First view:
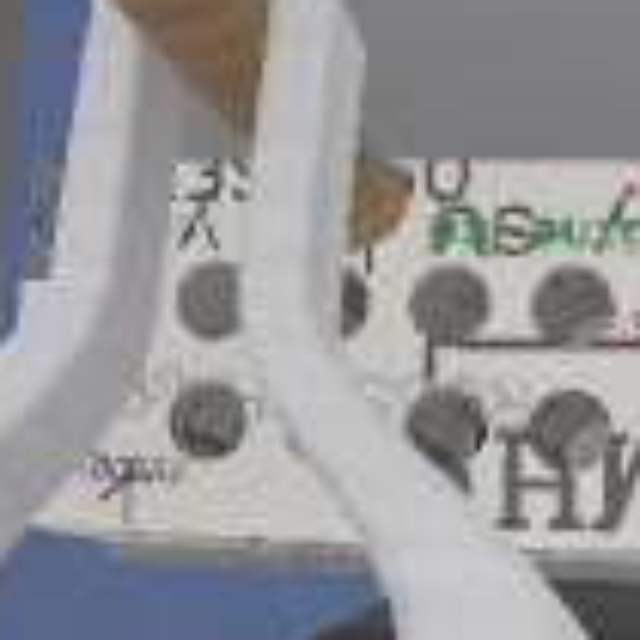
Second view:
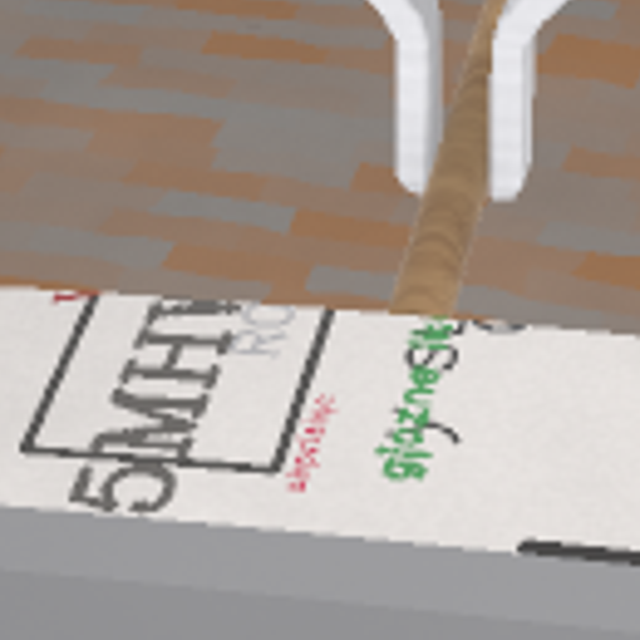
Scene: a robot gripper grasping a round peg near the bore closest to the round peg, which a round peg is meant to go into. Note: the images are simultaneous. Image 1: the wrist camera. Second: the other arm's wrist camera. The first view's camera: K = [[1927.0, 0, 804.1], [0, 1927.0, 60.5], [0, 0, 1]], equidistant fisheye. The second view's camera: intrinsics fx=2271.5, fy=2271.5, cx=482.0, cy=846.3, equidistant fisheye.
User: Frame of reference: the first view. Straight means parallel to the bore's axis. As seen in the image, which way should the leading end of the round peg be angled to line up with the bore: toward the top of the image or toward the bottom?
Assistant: top

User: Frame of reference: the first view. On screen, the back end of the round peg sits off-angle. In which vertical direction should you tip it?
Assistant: Down

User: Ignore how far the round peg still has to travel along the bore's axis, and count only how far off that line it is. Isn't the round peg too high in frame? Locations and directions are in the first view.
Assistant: Yes

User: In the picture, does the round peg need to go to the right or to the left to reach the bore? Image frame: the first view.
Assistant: It needs to go to the right.
